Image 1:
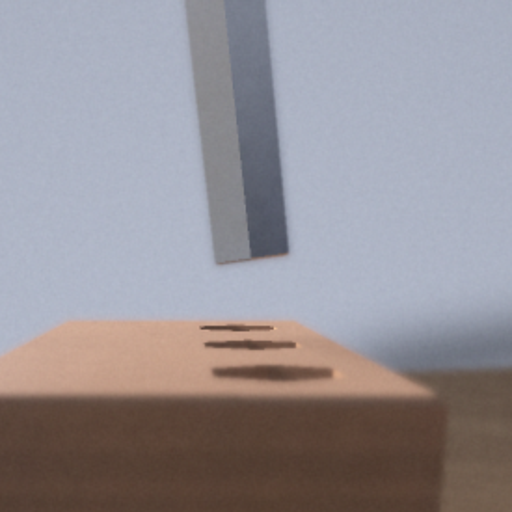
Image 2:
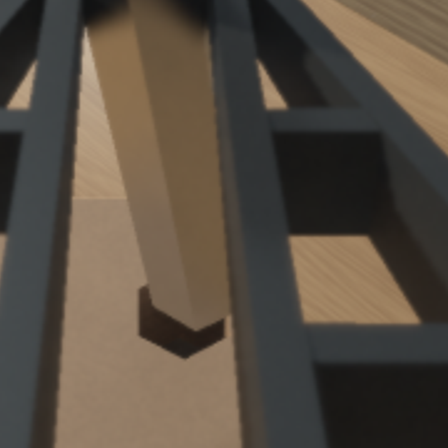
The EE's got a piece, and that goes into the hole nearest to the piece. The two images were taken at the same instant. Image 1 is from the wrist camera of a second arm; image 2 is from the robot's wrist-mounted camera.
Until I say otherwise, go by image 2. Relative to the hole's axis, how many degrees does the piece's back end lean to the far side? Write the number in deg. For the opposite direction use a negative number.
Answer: 0
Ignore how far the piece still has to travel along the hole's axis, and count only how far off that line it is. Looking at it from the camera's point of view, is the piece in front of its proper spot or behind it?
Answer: front
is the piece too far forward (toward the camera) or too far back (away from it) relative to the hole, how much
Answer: too far forward, 1.9 mm
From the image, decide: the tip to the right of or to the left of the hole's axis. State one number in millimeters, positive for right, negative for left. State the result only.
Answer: 1.7
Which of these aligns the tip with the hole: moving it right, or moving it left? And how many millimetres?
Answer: Left, 1.7 mm
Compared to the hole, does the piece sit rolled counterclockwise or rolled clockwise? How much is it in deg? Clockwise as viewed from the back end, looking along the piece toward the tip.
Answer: Clockwise, 7°
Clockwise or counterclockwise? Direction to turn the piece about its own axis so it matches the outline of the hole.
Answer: Counterclockwise
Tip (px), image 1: (252, 260)
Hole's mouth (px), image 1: (237, 328)
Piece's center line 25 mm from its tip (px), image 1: (230, 42)
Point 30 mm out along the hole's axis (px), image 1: (243, 75)
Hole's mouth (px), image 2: (183, 312)
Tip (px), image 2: (200, 286)
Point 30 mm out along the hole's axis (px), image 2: (189, 137)
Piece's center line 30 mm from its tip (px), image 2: (163, 93)
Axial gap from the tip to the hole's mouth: 8.4 mm
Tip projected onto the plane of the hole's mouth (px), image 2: (198, 329)
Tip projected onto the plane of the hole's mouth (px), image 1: (251, 329)
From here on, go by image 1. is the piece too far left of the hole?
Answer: no
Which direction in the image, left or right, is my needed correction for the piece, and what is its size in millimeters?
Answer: Left, 1.7 mm
